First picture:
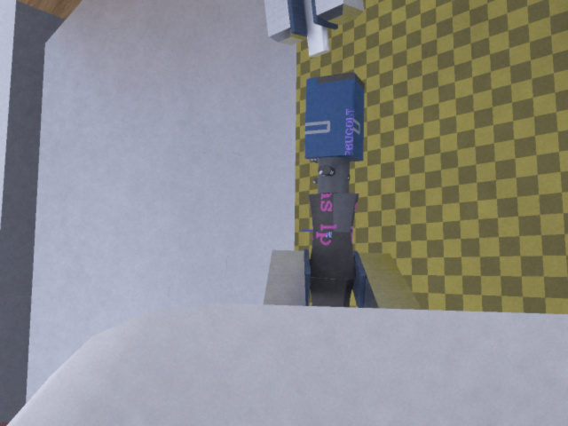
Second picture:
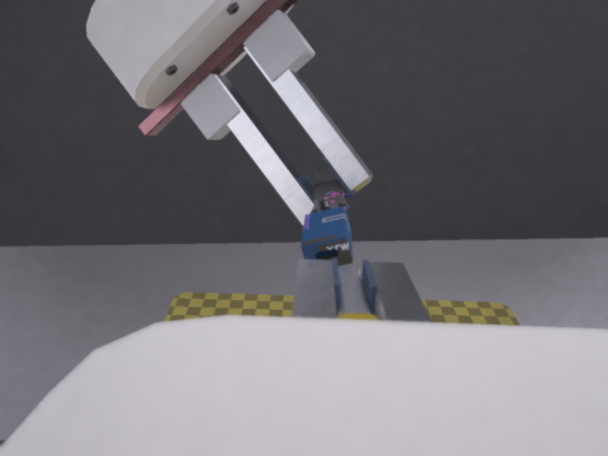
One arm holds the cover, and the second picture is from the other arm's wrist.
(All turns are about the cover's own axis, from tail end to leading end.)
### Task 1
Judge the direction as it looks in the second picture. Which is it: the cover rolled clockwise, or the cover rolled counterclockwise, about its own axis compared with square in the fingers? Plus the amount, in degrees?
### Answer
25 deg clockwise
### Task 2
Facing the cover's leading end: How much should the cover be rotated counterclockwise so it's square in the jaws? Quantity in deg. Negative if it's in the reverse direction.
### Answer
25
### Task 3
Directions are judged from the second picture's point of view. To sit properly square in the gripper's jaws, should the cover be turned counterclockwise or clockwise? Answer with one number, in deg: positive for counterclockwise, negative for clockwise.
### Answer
25
